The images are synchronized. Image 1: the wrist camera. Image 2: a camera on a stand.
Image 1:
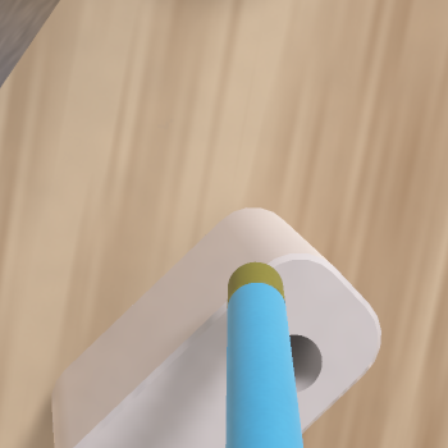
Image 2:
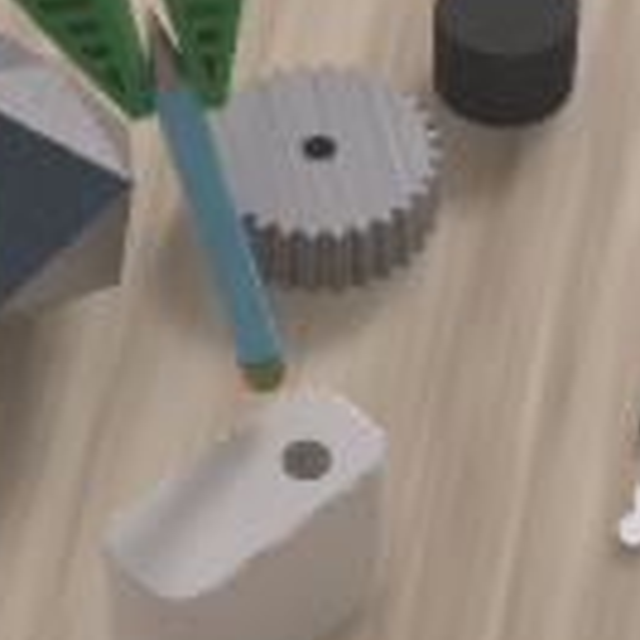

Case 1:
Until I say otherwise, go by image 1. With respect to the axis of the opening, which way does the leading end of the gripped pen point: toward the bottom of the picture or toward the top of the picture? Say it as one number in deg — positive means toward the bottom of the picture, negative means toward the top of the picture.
-4
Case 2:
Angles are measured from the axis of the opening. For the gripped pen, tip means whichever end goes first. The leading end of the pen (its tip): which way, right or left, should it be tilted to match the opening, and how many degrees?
Left, 10°
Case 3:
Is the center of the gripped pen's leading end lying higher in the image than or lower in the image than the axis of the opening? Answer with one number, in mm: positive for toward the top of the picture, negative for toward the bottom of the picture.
+14.1
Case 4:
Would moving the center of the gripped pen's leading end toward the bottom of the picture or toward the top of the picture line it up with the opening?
down
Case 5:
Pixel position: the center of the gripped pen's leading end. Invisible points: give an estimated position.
(255, 286)
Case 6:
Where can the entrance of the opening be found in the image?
(292, 364)
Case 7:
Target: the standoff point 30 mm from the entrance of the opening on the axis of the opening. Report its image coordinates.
(345, 439)
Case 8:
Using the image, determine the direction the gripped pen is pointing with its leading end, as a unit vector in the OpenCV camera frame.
[0.00, -0.28, 0.96]
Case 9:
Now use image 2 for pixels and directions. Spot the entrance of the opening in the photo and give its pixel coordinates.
(306, 459)
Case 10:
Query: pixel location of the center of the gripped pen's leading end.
(266, 377)
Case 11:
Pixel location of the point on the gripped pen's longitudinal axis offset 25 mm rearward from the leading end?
(239, 292)
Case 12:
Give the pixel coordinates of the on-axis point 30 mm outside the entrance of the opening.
(305, 346)
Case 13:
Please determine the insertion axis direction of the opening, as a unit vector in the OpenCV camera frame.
[-0.01, 0.59, 0.81]
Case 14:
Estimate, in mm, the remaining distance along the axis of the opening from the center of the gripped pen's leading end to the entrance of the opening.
5.8 mm
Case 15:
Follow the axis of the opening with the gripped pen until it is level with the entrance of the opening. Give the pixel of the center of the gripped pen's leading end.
(267, 399)
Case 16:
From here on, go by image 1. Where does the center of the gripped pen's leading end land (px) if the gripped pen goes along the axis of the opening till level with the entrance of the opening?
(247, 276)
